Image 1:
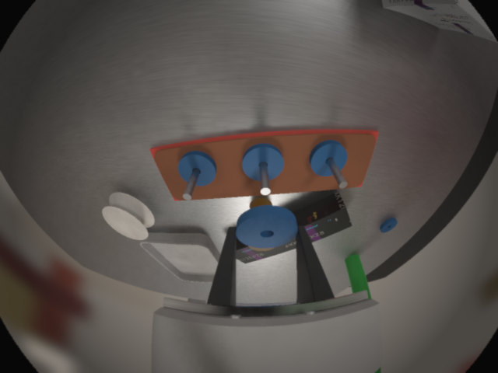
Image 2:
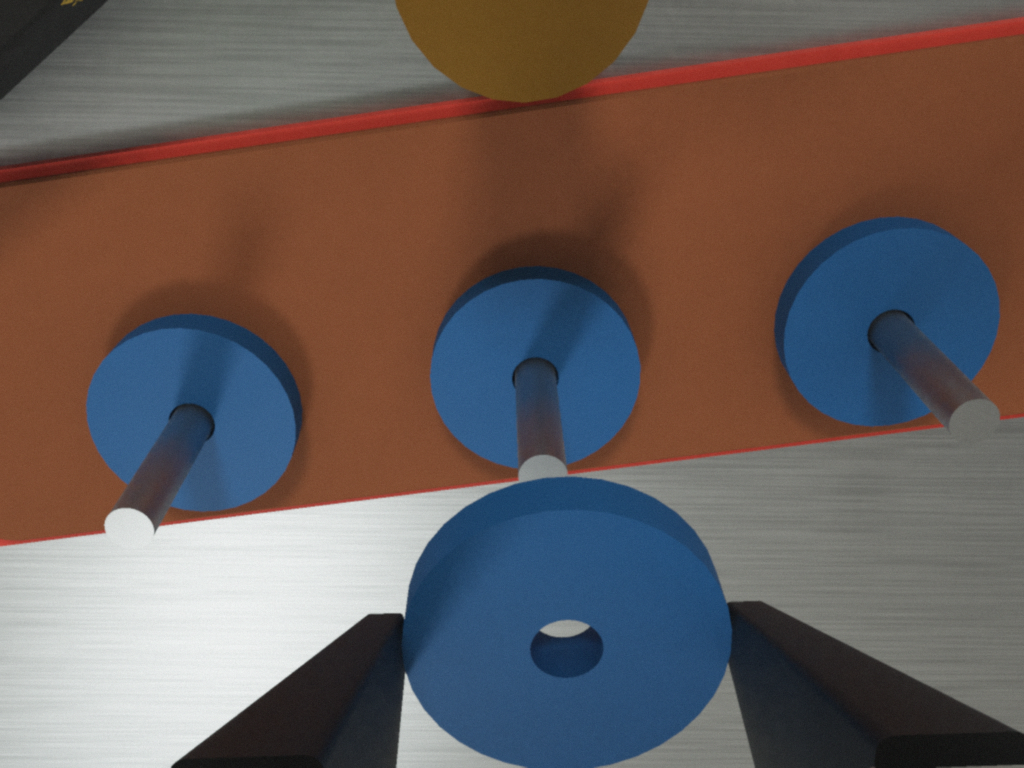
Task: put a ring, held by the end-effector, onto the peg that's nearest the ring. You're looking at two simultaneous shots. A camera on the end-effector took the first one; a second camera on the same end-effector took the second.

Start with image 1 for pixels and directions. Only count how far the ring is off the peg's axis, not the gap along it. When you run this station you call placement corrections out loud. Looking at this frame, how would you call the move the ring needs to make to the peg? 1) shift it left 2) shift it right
2
